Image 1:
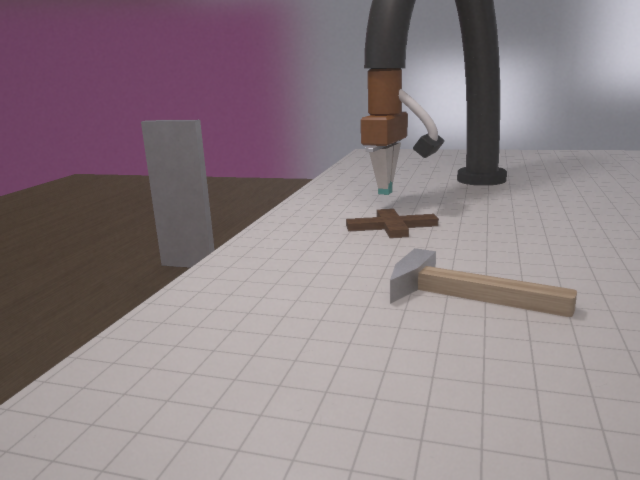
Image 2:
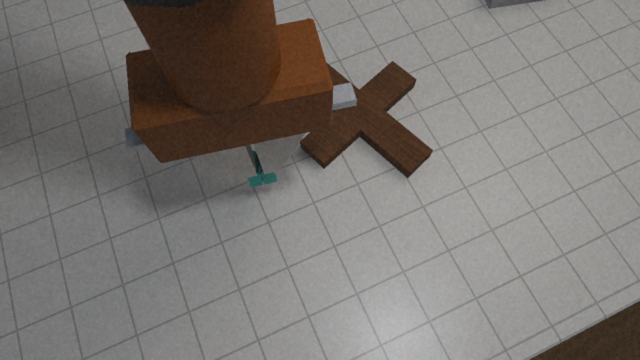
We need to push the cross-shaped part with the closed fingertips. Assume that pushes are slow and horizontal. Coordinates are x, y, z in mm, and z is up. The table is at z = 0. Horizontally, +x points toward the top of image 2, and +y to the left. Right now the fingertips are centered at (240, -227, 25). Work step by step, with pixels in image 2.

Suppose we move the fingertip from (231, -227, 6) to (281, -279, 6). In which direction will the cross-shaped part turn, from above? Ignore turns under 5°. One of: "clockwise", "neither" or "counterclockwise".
Center of mass: (359, 113)
Path: (265, 195) to (333, 134)
The line of the push goes through the center of mass.
That leaves almost no lever to turn it.
Answer: neither
